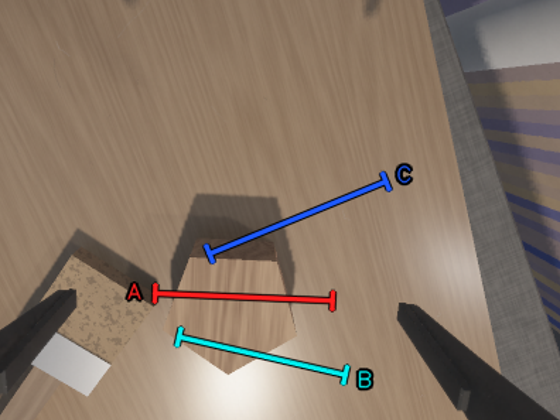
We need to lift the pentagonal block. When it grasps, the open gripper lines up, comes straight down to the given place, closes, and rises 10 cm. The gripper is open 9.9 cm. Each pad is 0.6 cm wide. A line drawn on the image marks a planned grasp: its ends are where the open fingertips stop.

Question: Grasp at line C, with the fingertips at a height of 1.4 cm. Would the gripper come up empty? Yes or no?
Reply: Yes
